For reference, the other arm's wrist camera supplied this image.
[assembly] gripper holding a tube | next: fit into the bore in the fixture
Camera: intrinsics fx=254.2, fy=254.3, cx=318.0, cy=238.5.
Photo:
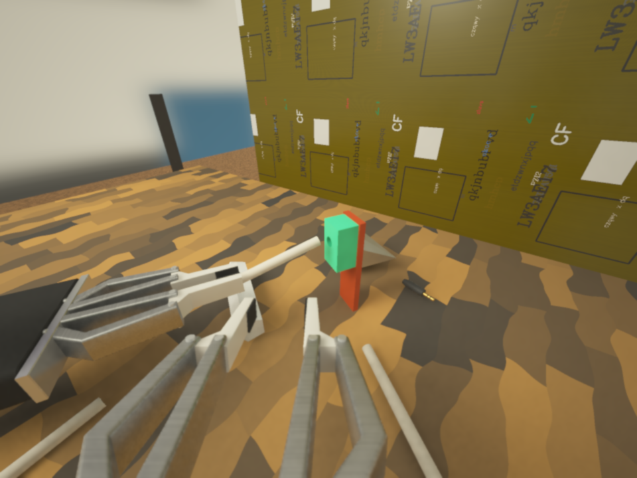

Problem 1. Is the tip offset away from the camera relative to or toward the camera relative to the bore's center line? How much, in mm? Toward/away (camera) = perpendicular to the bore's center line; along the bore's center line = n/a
Hard to tell from this view: somewhere between 6.0 mm toward and 5.0 mm away. A closer look or another angle would help.
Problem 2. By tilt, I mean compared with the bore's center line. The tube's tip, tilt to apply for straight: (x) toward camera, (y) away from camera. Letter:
y
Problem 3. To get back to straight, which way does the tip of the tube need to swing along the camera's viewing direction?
Away from the camera
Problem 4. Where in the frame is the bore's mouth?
[329, 241]
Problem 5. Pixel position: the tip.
[318, 240]
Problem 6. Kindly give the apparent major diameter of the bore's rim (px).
11 px
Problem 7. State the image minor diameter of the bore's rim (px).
4 px
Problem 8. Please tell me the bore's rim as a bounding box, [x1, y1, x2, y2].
[326, 236, 331, 246]
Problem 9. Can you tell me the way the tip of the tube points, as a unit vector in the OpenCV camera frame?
[0.89, -0.44, 0.15]
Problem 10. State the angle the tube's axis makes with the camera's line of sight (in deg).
81°
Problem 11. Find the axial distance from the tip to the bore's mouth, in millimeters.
10.6 mm
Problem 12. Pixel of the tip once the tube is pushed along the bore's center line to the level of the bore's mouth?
[328, 237]
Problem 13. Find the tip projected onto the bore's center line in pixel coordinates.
[319, 244]
